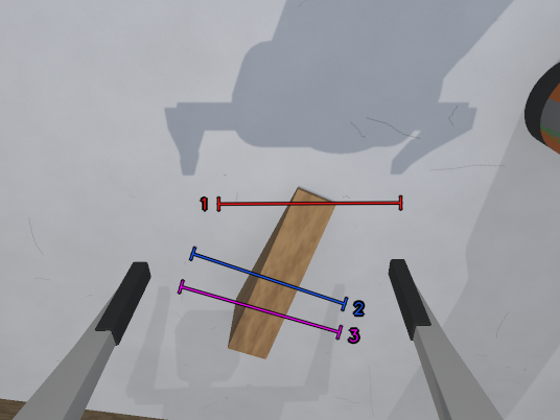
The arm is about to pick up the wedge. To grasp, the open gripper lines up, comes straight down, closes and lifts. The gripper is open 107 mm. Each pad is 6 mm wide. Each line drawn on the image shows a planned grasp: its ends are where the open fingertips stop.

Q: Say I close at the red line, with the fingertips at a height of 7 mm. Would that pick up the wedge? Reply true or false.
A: false
